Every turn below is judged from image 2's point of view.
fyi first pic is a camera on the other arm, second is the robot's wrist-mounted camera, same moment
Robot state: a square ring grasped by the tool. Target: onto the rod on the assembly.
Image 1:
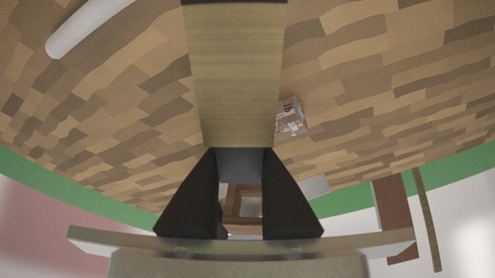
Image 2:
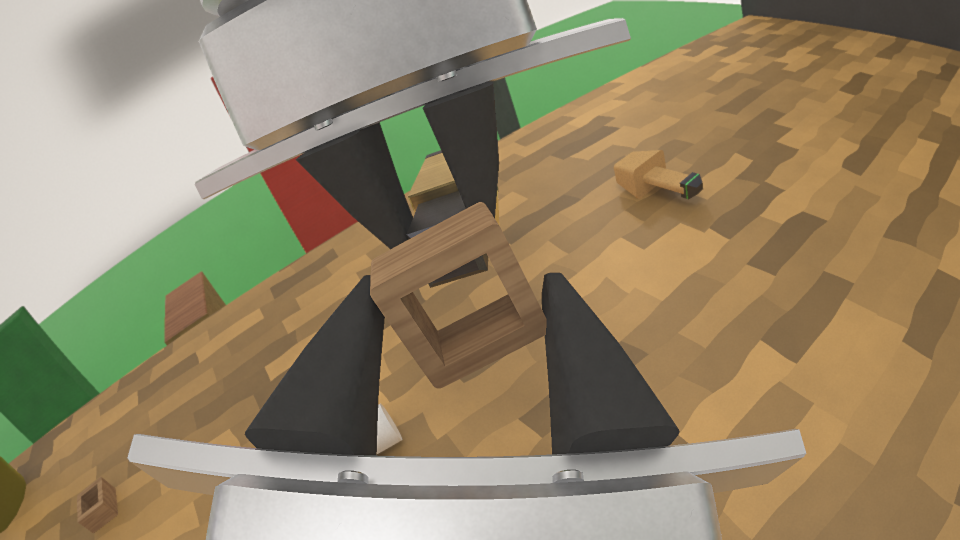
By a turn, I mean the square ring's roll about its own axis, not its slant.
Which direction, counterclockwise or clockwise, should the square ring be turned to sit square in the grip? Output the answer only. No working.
Clockwise
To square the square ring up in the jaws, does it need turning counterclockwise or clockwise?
Clockwise
